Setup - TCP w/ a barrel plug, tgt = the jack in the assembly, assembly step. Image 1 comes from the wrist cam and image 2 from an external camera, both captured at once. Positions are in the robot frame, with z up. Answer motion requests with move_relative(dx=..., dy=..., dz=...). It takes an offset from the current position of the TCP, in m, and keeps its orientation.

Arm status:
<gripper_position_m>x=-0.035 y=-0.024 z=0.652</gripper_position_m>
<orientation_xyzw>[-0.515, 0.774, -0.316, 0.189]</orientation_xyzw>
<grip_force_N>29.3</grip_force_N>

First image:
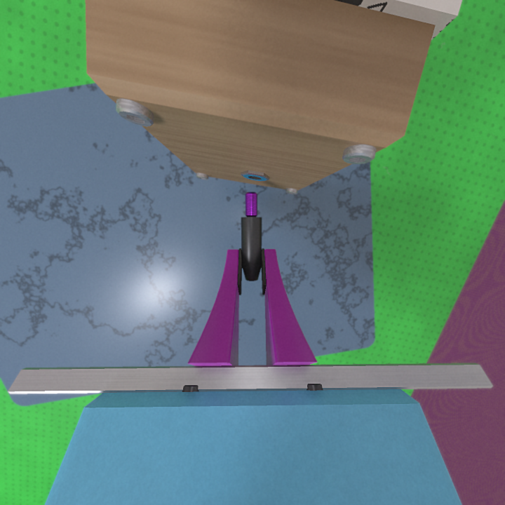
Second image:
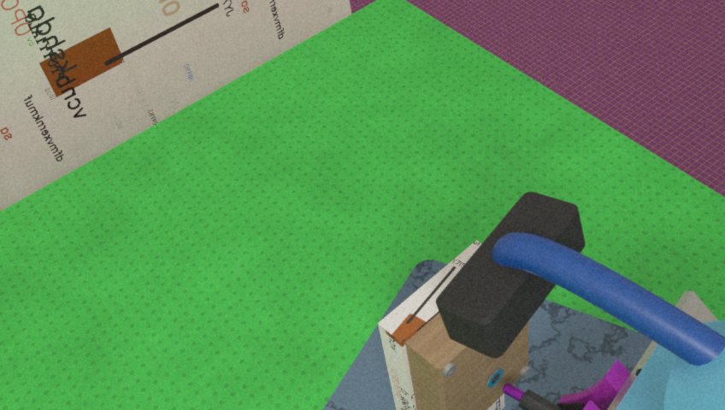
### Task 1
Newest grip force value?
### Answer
29.3 N
